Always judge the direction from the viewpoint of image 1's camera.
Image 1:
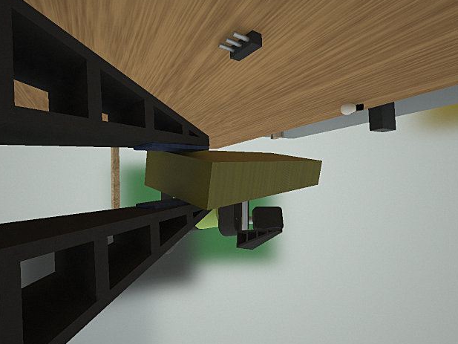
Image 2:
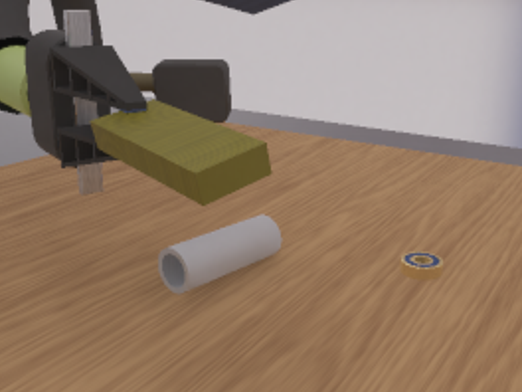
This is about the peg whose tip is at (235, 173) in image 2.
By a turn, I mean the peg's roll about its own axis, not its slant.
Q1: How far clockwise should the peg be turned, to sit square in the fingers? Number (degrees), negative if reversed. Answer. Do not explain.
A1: -13

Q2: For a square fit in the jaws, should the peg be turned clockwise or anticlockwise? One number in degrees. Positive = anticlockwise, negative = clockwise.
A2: 13

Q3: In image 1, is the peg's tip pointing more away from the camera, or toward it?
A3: away
